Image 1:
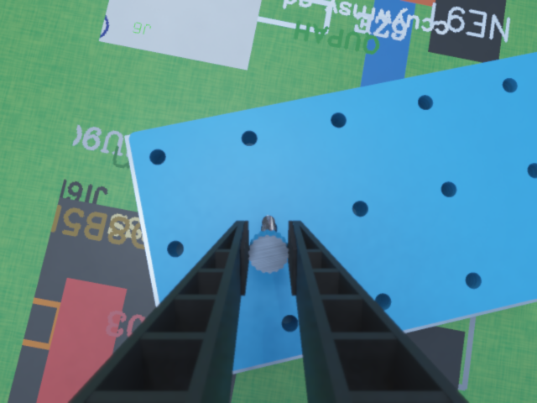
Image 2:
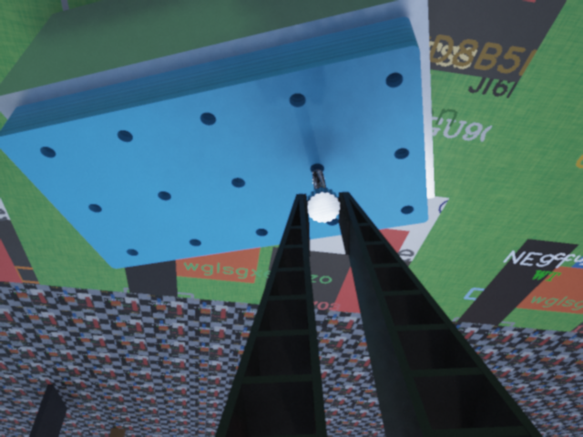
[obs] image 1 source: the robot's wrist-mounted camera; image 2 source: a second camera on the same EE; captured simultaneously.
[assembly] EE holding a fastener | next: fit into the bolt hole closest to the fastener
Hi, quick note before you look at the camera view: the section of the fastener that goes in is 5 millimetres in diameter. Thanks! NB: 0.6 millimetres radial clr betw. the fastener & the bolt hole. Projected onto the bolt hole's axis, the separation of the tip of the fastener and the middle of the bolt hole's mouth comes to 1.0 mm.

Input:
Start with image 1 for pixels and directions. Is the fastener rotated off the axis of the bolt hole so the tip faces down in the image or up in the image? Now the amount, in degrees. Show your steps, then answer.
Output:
Tip at [268, 221]
30 mm back along its center line: [268, 251]
If it were straight, that would be at [272, 213]
The difference has a component of 37.7 px down in the image
At about 3.38 px/mm, that's 37.7 / 3.38 = 11.2 mm
Its rear end leans asin(11.2 / 30) = 22° that way, so its tip points up in the image
Final answer: Up, 22°
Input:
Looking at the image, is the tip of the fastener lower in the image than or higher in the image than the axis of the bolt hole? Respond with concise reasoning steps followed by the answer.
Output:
Tip at [268, 221], bolt hole at [269, 228]
Gap along the axis ≈ 1.0 mm
Pushed straight in, it lands at [268, 221]
Its miss has a component of 6.9 px up in the image
Scale that way ≈ 2.72 px/mm
Offset = 6.9 / 2.72 = 2.5 mm
Final answer: Higher
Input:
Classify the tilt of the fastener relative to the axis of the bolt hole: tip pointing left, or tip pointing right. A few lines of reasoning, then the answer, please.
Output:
Tip at [268, 221]
30 mm back along its center line: [268, 251]
If it were straight, that would be at [272, 213]
The difference has a component of 3.6 px left
At about 3.37 px/mm, that's 3.6 / 3.37 = 1.1 mm
Its rear end leans asin(1.1 / 30) = 2° that way, so its tip points right
Final answer: Right
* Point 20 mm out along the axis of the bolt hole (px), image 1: [271, 224]
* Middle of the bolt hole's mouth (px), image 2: [317, 168]
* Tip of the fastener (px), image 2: [317, 174]
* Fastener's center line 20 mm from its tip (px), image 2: [321, 194]
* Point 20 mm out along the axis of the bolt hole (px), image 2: [318, 203]
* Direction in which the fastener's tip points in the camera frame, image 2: [-0.01, -0.45, 0.89]
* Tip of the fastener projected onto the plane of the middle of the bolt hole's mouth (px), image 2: [317, 173]
